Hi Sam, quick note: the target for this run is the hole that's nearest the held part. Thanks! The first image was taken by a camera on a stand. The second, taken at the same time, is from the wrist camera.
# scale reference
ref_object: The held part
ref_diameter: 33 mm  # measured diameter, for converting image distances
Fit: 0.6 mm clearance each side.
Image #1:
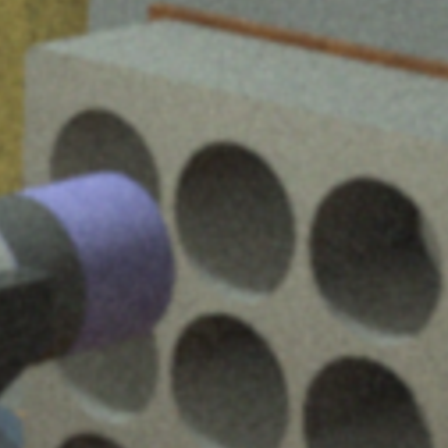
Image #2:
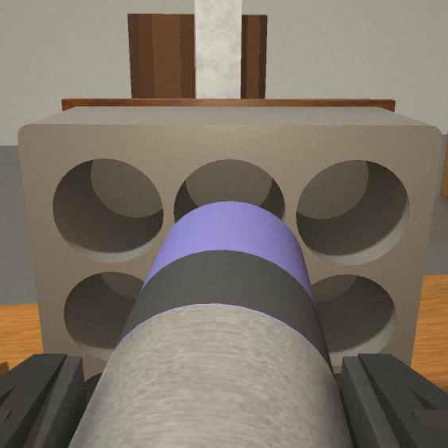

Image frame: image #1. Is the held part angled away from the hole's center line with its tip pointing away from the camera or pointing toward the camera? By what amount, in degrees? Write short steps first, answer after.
If it were straight, the held part would be seen about 47° from end-on
It's seen about 50° from end-on
Its tail end leans 50 - 47 = 3° away from the camera, so its tip points toward the camera
Final answer: toward, 3°
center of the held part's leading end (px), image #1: (119, 255)
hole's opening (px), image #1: (233, 221)
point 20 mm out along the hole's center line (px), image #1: (167, 241)
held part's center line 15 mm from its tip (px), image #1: (62, 270)
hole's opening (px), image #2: (229, 213)
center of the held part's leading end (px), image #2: (230, 269)
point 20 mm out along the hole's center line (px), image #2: (230, 242)
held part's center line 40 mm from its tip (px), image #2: (216, 420)
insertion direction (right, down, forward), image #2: [0.02, -0.25, 0.97]
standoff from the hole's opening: 33.8 mm
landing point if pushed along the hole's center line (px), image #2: (229, 213)
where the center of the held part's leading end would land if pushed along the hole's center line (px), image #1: (233, 221)
